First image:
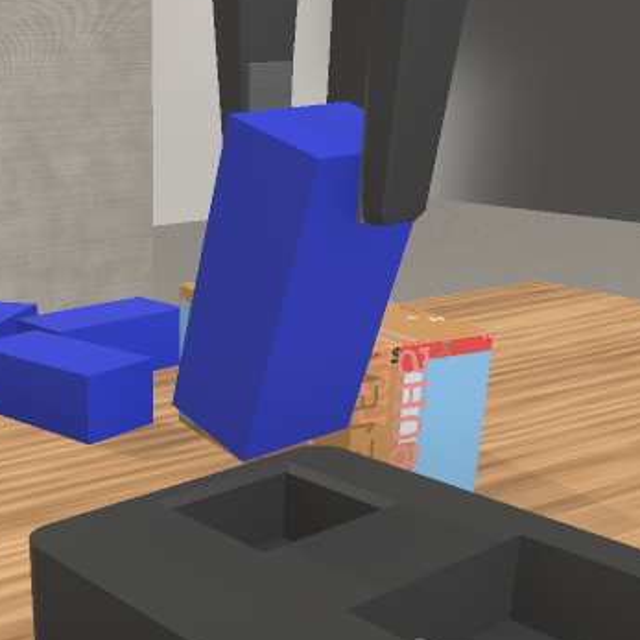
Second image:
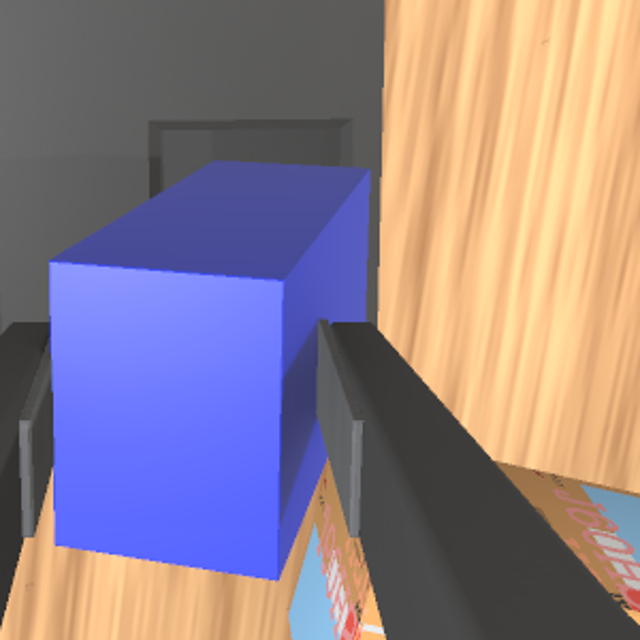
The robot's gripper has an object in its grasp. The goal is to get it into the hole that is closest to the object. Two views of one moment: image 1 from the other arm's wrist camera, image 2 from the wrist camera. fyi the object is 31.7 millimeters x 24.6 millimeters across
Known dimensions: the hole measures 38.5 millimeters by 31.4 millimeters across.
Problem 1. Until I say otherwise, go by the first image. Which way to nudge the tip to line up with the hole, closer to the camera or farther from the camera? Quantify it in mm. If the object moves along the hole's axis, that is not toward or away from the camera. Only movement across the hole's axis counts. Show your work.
The first image: tip at (259, 416), hole at (276, 502)
The second image: tip at (289, 262), hole at (250, 239)
Let g be the gap along the axis, d the offset away from the first image's camera, and s the offset to the right in the first image
s ≈ -4.5 mm
In the first image it looks 19.1 mm out along the axis: 0.92 g + 0.38 d = 19.1
In the second image it looks 4.9 mm out along the axis: 0.27 g + 0.8 d + 0.53 s = 4.9
Solving: g = 19.8 mm, d = 2.4 mm
So: closer, 2.4 mm
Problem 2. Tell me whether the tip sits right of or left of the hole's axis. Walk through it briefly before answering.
Tip at (259, 416), hole at (276, 502)
Gap along the axis ≈ 19.7 mm
Pushed straight in, it lands at (256, 497)
Its miss has a component of 19.9 px left
Scale that way ≈ 4.4 px/mm
Offset = 19.9 / 4.4 = 4.5 mm
So: left
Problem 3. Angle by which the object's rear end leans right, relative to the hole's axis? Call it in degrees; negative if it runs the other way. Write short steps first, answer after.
Tip at (259, 416)
50 mm back along its center line: (314, 203)
If it were straight, that would be at (268, 187)
The difference has a component of 46.0 px right
At about 5.04 px/mm, that's 46.0 / 5.04 = 9.1 mm
Its rear end leans asin(9.1 / 50) = 10° that way, so its tip points left
So: +10
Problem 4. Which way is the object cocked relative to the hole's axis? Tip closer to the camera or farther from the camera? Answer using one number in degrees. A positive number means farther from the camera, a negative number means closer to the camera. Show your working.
If it were straight, the object would be seen about 72° from end-on
It's seen about 60° from end-on
Its rear end leans 72 - 60 = 12° closer to the camera, so its tip points farther from the camera
So: +12
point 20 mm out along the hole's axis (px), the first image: (280, 419)
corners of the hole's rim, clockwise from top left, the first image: (167, 502), (286, 464), (386, 502), (264, 547)
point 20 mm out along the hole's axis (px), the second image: (257, 272)
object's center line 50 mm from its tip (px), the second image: (202, 370)
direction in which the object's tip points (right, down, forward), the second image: [0.28, -0.17, 0.94]
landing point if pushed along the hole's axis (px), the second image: (279, 231)
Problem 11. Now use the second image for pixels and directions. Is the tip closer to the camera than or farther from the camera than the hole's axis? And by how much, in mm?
closer, 0.1 mm
